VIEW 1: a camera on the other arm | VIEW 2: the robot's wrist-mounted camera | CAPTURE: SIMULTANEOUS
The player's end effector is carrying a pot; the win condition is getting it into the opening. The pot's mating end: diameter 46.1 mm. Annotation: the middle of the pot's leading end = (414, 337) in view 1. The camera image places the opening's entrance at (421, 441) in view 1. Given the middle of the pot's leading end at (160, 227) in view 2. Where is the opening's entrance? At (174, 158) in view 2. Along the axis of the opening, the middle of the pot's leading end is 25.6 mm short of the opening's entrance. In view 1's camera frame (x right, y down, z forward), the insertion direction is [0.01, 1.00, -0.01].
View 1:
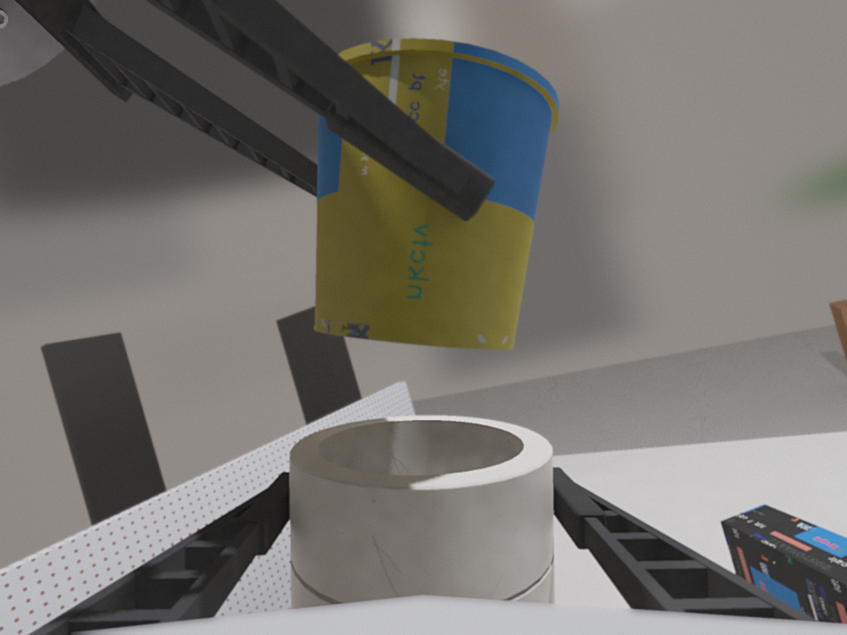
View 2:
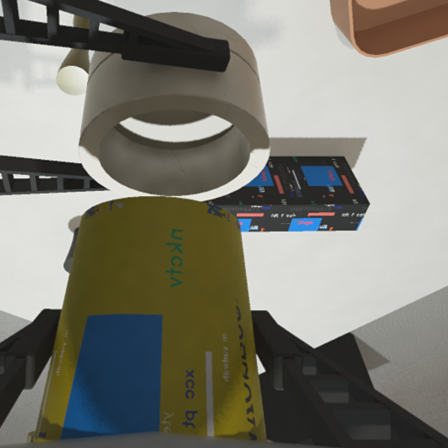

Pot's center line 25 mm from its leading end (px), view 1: (424, 232)
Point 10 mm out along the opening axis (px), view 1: (420, 400)
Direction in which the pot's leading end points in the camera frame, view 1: [-0.09, 1.00, 0.01]
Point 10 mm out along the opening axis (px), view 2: (174, 185)
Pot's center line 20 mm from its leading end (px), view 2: (157, 298)
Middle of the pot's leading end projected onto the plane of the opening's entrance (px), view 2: (161, 155)
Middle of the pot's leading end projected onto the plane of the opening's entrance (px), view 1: (415, 446)

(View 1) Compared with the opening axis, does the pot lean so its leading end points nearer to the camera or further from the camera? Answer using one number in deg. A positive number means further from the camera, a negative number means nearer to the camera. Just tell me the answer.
1.0

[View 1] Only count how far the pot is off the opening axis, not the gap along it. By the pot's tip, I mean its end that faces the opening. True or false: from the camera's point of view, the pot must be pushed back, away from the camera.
True

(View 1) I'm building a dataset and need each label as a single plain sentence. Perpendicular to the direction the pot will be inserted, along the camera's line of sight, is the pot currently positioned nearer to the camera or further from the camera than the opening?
It is positioned nearer to the camera.

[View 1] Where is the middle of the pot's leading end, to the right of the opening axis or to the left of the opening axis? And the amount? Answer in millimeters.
1.3 mm left

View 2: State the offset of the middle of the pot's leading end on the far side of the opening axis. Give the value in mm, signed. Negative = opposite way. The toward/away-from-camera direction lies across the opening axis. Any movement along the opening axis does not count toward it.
-2.0
